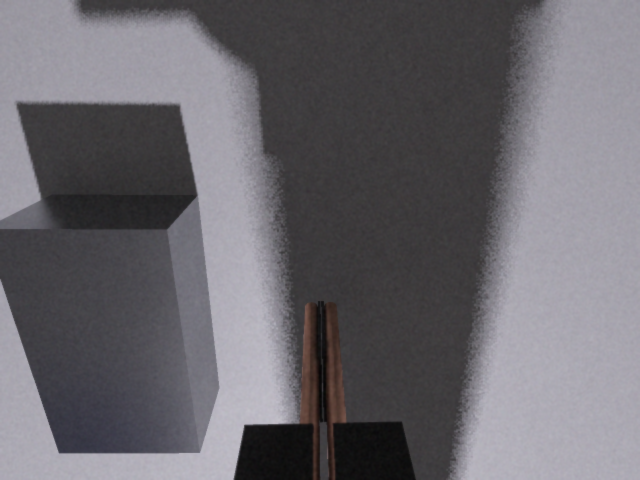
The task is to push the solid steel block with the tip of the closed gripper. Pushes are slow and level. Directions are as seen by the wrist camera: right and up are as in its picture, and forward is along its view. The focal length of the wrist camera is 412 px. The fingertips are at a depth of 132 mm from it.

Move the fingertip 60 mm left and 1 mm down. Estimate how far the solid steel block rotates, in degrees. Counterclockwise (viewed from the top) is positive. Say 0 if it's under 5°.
0

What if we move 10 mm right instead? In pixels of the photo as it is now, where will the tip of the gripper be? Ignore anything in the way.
(352, 330)

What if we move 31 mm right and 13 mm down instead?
(416, 370)

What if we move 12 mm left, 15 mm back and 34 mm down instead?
(279, 461)

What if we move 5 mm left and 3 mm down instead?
(305, 341)
